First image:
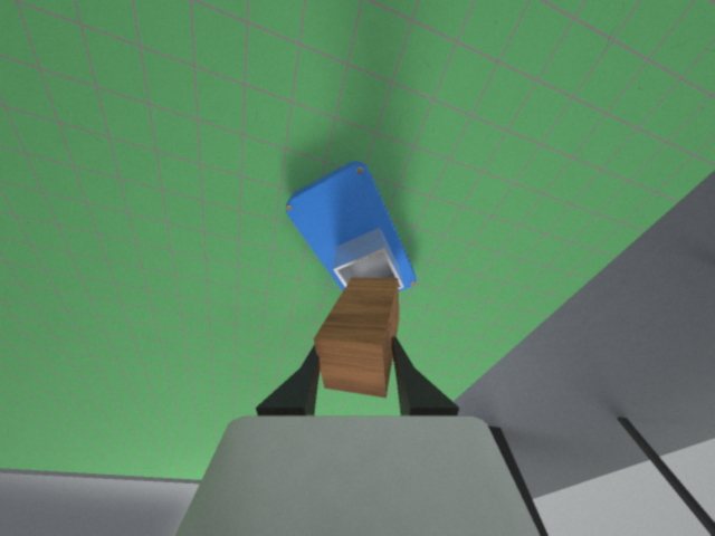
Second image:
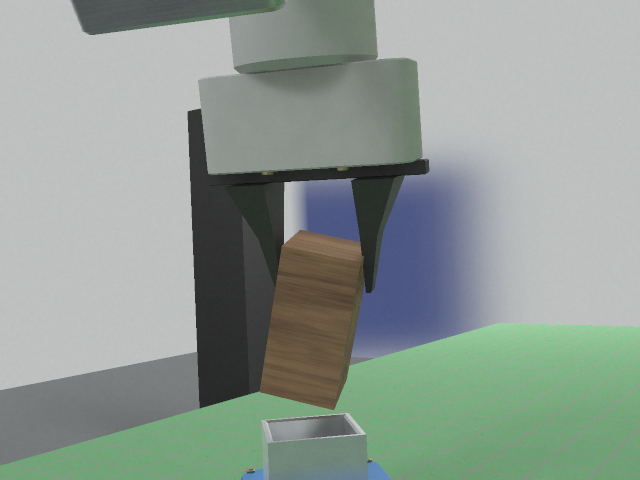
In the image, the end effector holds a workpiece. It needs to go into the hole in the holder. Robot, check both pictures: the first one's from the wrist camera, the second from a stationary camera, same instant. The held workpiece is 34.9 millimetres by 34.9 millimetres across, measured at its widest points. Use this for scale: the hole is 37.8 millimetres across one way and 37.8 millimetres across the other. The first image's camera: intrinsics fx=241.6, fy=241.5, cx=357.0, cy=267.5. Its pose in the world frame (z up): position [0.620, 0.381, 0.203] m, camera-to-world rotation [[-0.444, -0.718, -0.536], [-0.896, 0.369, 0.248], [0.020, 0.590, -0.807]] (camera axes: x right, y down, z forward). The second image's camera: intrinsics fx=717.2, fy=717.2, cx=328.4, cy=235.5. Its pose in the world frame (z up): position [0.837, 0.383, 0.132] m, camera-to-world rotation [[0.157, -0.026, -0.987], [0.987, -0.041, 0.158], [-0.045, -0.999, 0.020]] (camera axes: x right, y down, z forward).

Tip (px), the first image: [375, 298]
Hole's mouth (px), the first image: [369, 278]
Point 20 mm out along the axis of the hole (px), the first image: [371, 295]
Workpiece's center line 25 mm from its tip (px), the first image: [368, 317]
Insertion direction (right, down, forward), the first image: [-0.02, -0.59, 0.81]
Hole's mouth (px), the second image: [310, 426]
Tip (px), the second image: [304, 385]
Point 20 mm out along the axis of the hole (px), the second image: [309, 383]
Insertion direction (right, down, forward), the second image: [0.04, 1.00, -0.02]
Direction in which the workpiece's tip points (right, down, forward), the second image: [-0.16, 0.96, 0.24]
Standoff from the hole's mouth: 18 mm
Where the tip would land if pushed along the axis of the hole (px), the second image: [306, 424]
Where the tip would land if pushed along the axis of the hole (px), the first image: [374, 282]
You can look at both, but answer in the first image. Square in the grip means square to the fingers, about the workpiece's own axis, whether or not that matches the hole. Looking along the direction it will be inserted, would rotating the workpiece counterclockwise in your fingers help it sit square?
No
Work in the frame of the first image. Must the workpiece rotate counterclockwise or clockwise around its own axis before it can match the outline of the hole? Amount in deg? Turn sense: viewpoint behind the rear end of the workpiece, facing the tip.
19 degrees counterclockwise
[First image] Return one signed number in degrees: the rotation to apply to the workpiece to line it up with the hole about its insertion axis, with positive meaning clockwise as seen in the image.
-19
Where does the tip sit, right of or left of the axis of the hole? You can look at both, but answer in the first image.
Right
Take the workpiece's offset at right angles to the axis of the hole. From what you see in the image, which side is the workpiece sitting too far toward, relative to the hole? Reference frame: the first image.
The right
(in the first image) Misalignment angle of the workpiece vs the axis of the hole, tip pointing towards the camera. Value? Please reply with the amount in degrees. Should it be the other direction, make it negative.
-13
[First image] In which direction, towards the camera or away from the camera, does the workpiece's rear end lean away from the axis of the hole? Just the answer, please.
Towards
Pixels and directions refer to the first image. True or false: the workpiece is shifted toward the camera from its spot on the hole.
False
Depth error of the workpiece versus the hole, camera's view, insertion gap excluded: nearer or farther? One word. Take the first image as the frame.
farther
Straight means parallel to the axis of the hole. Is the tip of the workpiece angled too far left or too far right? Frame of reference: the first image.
Too far right
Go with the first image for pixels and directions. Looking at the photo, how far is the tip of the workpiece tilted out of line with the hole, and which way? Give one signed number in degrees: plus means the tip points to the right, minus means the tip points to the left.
14°
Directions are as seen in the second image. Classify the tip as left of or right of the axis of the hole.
Left
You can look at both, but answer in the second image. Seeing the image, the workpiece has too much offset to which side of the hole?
The left
